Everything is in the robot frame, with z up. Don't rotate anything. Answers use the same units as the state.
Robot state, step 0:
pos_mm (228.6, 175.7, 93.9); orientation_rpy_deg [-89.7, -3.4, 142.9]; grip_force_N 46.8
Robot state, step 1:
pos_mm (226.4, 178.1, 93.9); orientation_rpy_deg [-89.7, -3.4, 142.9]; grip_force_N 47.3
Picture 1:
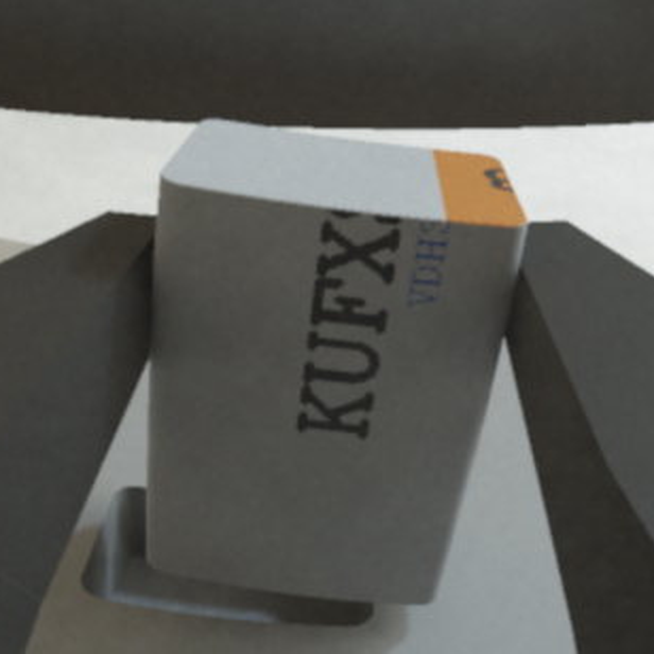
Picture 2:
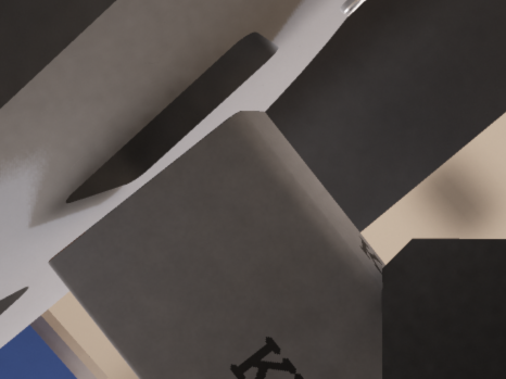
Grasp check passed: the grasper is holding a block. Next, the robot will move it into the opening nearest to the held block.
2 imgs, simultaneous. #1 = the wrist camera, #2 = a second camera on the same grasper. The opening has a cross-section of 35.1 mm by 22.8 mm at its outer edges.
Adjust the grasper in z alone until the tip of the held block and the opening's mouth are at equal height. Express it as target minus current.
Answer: (0.0, 0.0, -5.4)

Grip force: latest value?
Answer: 47.3 N

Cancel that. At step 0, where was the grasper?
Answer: (228.6, 175.7, 93.9)
